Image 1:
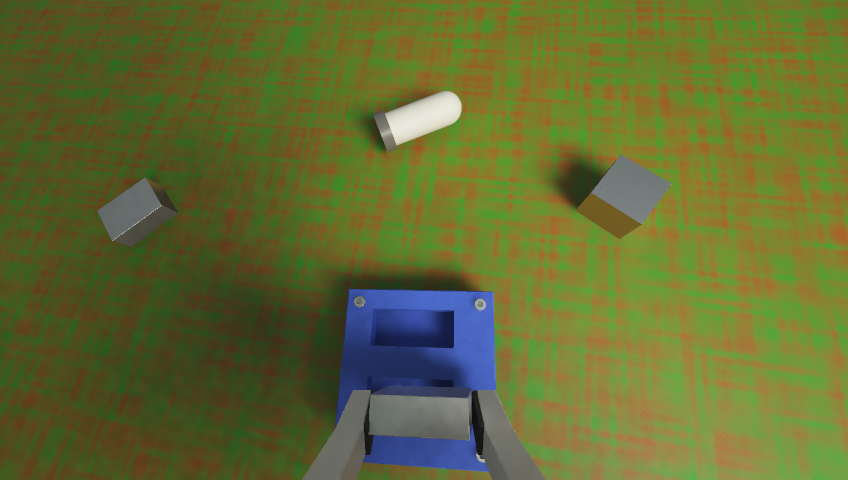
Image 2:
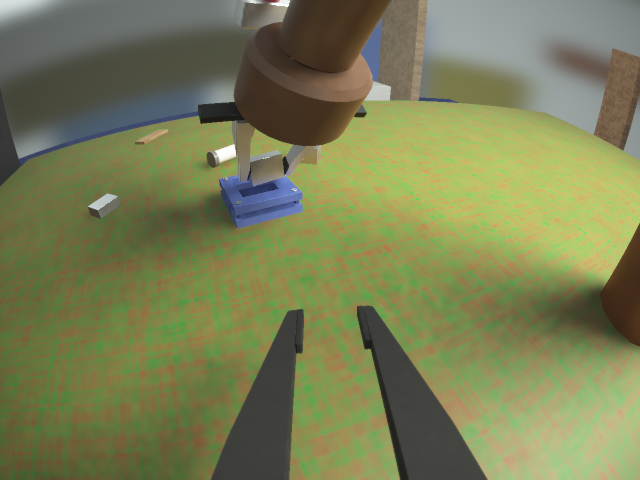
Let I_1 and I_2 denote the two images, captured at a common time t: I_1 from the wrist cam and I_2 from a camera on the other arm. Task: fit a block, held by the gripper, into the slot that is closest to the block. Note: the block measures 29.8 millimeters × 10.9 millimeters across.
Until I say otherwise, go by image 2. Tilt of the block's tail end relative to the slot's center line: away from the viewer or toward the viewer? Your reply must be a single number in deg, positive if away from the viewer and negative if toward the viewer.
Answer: -1
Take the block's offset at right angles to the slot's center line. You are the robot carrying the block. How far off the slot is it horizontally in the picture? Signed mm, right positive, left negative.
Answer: +8.1 mm
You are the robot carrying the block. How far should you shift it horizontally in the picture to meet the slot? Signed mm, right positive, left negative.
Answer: -8.1 mm
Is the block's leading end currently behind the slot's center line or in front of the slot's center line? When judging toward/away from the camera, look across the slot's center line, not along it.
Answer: behind
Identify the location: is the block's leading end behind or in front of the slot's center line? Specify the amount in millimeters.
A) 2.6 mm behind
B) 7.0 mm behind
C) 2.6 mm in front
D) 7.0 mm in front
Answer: A
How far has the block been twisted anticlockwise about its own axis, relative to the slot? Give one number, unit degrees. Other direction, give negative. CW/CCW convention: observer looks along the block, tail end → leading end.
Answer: 2
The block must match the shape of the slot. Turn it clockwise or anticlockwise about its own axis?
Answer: clockwise
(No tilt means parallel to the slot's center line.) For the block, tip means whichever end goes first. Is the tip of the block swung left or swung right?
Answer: It's swung right.
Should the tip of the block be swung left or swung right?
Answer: It should be swung left.
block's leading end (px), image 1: [429, 403]
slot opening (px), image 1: [409, 399]
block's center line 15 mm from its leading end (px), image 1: [422, 411]
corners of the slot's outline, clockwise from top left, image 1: [367, 376], [453, 380], [453, 423], [364, 417]
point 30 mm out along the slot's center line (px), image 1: [394, 415]
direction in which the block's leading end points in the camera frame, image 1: [0.17, 0.29, 0.94]
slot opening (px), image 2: [258, 189]
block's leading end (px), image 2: [266, 179]
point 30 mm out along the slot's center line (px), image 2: [255, 158]
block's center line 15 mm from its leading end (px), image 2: [264, 164]
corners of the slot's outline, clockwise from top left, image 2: [238, 190], [273, 182], [279, 188], [242, 197]
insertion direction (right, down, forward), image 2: [-0.02, 0.81, 0.59]
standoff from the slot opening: 7.9 mm
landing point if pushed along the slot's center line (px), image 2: [267, 187]
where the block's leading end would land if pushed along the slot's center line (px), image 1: [431, 399]
